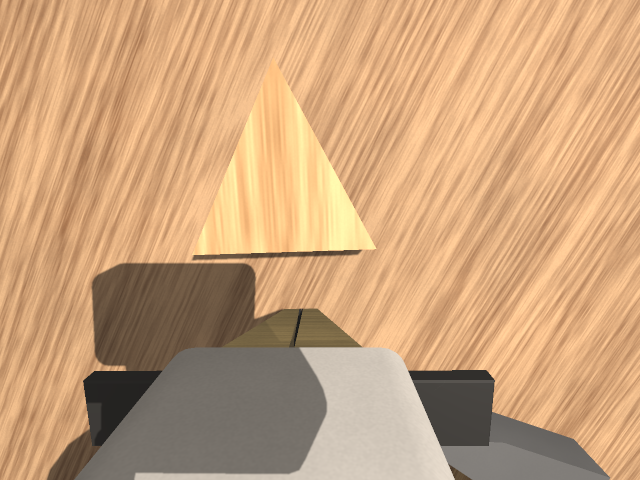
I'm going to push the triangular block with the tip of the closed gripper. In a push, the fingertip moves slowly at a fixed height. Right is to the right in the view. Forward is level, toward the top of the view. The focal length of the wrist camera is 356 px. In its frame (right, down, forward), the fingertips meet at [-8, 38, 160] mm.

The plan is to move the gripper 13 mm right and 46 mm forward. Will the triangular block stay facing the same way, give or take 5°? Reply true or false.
false
